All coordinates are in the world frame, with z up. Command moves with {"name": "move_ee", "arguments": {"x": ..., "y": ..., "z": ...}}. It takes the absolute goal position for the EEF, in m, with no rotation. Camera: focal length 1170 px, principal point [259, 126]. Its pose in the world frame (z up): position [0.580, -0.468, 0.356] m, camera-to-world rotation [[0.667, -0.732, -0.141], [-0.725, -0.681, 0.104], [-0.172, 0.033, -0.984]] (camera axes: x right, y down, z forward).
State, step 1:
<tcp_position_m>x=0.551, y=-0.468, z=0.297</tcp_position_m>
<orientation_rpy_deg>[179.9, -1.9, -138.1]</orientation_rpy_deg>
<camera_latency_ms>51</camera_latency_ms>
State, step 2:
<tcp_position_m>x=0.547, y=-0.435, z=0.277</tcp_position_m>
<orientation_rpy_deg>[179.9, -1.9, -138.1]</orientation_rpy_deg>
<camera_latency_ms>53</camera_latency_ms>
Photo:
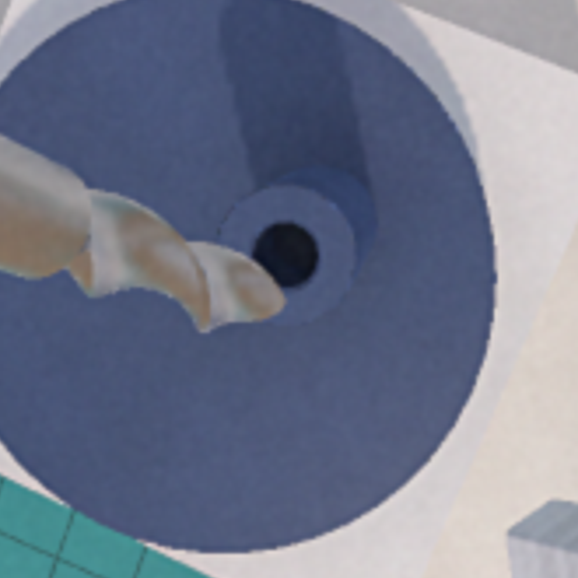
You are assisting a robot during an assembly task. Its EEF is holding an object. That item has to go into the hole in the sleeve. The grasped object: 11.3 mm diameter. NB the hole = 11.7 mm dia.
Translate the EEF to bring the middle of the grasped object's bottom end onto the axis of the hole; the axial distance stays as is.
{"name": "move_ee", "arguments": {"x": 0.546, "y": -0.434, "z": 0.277}}
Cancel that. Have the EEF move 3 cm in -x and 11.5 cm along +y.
{"name": "move_ee", "arguments": {"x": 0.517, "y": -0.320, "z": 0.277}}
